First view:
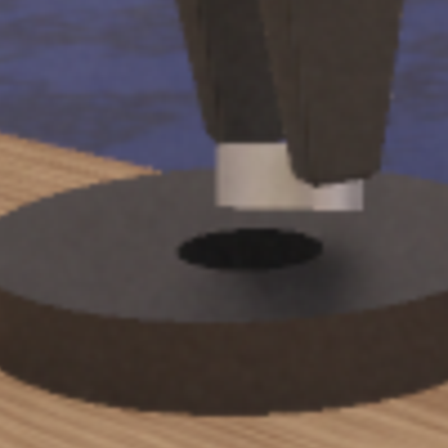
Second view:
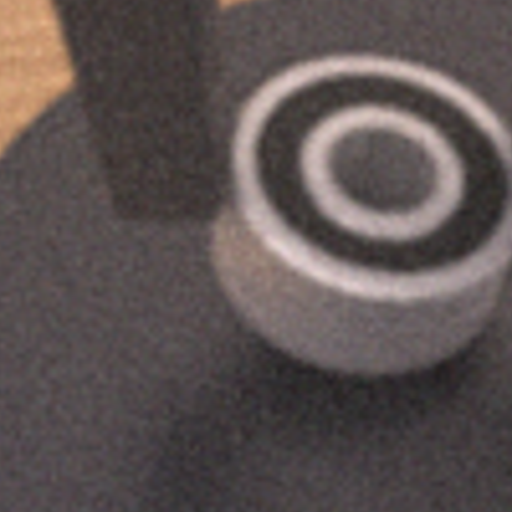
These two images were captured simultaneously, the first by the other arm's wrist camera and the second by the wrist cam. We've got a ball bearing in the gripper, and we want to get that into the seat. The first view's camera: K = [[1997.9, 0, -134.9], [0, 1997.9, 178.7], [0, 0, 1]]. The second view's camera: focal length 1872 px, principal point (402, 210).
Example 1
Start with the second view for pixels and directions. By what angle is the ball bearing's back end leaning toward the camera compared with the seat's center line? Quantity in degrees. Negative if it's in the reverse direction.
11
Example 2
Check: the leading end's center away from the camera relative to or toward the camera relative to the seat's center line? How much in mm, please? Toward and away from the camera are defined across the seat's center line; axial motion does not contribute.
5.7 mm toward
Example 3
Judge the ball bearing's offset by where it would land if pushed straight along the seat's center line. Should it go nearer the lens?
No
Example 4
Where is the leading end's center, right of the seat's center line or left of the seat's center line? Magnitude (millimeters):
1.1 mm left
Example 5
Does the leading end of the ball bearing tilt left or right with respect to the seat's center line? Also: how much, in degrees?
12° left
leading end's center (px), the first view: (288, 208)
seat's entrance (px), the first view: (249, 249)
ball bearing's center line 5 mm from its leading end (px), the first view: (289, 172)
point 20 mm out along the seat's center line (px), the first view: (243, 107)
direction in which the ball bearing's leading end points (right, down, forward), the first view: [-0.03, 1.00, -0.01]
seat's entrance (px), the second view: (372, 249)
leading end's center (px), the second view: (357, 249)
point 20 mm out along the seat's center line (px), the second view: (369, 18)
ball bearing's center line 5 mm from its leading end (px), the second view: (372, 204)
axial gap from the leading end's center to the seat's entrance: 5.1 mm
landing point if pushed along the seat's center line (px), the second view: (358, 305)
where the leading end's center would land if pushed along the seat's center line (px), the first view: (290, 244)
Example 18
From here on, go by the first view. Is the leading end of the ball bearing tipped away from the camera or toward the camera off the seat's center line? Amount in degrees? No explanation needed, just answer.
16° toward
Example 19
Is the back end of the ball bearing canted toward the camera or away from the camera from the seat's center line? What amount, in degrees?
16° away
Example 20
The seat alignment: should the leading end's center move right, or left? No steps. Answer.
left
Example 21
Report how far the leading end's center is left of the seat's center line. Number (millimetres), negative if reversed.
-5.5
